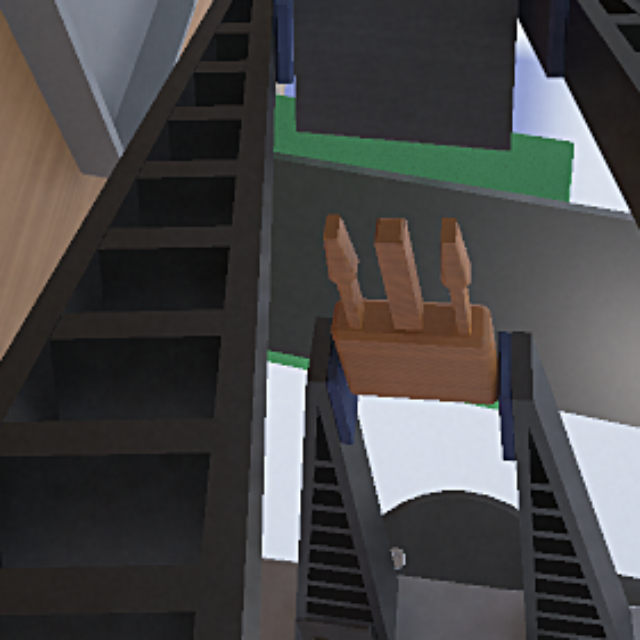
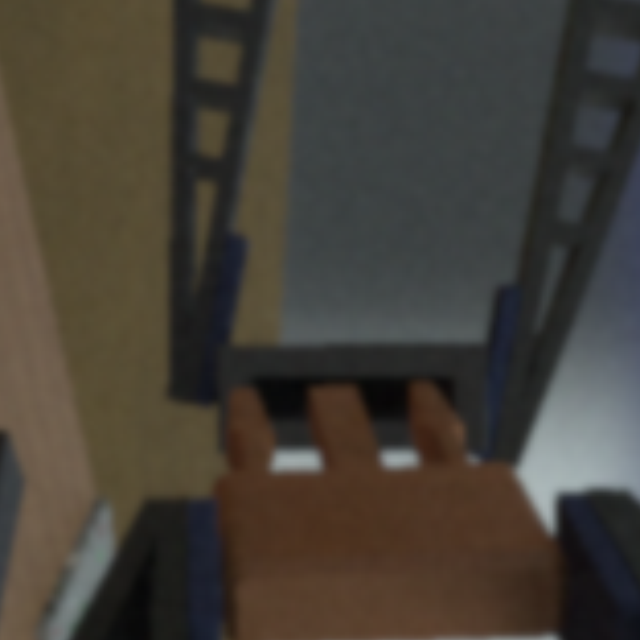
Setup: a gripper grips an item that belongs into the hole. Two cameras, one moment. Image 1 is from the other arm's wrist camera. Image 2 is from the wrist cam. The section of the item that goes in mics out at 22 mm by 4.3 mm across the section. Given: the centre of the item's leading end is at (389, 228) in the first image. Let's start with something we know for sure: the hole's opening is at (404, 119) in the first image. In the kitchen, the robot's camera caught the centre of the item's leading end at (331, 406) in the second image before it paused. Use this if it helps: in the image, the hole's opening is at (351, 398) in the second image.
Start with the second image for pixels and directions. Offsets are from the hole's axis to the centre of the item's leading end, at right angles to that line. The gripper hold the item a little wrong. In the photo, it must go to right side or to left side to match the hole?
Right side
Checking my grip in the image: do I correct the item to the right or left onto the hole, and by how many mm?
Right, 2.1 mm
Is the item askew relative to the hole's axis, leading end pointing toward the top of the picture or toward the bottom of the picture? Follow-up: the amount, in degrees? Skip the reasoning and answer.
Up, 18°
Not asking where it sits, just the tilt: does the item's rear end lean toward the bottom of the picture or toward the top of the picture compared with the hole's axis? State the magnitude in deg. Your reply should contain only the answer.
Down, 18°
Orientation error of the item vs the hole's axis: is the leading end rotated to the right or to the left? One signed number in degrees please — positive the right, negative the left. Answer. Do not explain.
-7
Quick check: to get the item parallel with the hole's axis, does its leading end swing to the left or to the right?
Right
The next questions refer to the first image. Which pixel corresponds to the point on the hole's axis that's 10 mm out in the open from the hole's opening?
(403, 179)
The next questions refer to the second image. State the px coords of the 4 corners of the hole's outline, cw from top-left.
(247, 376), (455, 375), (455, 420), (248, 421)
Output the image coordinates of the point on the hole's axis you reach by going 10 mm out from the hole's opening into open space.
(351, 401)
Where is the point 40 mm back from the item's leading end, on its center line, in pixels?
(391, 584)
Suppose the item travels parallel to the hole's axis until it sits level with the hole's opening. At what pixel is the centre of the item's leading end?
(332, 399)
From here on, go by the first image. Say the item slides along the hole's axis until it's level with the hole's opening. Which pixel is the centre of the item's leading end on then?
(390, 118)
